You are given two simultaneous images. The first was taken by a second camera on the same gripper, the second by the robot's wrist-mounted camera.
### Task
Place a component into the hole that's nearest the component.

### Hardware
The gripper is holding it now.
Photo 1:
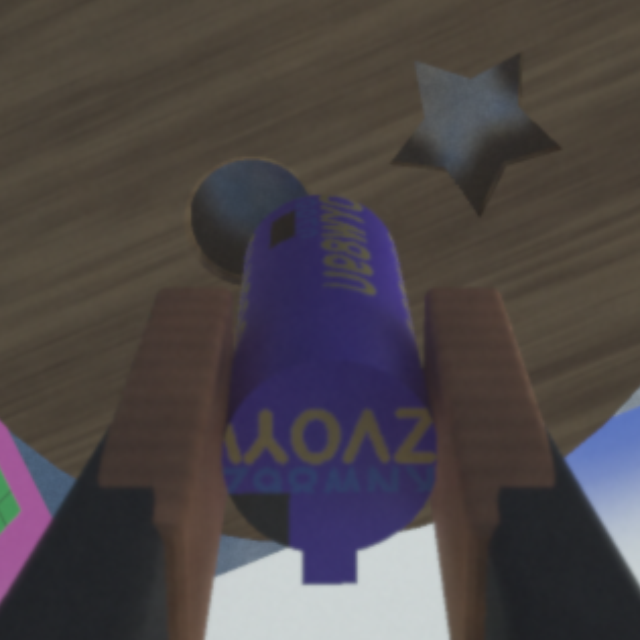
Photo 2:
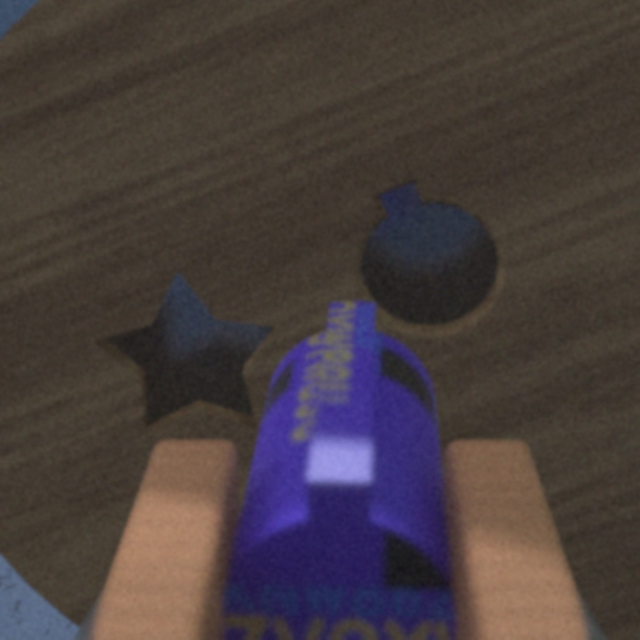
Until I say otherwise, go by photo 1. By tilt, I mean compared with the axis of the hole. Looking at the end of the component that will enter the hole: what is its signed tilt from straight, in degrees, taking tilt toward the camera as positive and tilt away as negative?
4.4°

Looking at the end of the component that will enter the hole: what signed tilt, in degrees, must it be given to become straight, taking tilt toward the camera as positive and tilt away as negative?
-4.4°

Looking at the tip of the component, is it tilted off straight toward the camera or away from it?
Toward

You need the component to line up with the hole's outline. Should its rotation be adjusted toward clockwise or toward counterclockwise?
It should be adjusted toward counterclockwise.

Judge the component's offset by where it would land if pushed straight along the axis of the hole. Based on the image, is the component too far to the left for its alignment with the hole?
No

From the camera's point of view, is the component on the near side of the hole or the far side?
The near side.

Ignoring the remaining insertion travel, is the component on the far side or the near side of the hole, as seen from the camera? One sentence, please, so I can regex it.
It is on the near side.
